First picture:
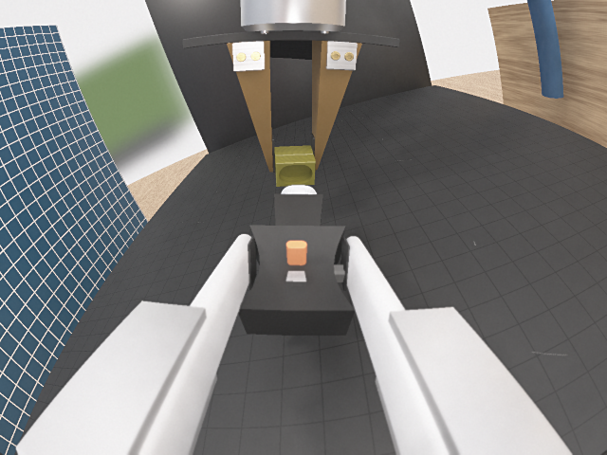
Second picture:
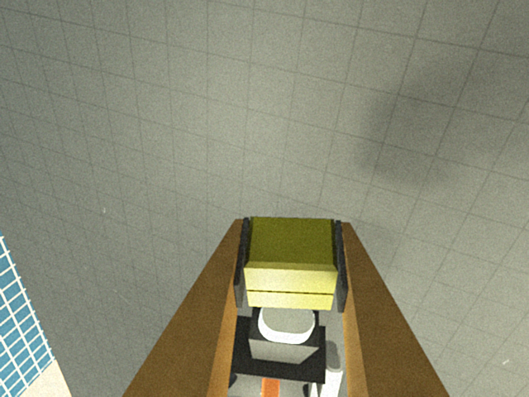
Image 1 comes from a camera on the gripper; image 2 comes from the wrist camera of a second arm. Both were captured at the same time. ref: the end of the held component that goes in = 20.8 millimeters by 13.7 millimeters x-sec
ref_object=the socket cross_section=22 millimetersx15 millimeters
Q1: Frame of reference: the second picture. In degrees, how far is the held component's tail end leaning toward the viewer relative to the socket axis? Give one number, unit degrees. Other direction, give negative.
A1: -3

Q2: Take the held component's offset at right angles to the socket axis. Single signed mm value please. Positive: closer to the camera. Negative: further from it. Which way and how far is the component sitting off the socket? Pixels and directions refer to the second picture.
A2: 1.3

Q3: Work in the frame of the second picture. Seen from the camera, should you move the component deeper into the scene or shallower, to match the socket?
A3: Deeper

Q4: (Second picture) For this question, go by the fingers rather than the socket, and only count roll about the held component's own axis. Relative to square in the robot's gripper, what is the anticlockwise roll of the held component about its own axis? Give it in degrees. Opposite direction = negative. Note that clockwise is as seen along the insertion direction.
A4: 1

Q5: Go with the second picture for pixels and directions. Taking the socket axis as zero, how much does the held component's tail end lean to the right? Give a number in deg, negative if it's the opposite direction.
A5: -7

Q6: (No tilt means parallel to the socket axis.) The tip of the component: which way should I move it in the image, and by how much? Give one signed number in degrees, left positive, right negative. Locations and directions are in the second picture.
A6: 7°
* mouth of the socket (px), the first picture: (295, 174)
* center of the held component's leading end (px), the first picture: (298, 194)
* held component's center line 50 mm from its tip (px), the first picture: (297, 263)
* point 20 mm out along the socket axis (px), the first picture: (299, 193)
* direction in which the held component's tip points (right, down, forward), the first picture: [0.01, -0.73, 0.68]
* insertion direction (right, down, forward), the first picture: [-0.12, -0.69, 0.71]
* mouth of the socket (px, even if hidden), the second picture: (290, 282)
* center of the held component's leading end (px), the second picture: (287, 316)
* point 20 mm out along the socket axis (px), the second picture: (289, 309)
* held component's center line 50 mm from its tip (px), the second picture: (273, 356)
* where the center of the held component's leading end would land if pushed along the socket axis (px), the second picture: (288, 285)
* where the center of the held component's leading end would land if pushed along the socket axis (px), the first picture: (295, 173)

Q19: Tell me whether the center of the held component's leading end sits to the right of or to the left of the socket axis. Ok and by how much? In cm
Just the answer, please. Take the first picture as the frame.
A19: left, 0.03 cm

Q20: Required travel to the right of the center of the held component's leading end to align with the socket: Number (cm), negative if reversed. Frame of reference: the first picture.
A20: 0.03

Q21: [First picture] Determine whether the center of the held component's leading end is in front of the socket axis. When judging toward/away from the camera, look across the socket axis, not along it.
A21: yes

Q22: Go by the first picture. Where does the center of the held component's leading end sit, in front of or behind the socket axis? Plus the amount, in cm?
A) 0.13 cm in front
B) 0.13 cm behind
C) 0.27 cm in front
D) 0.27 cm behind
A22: A
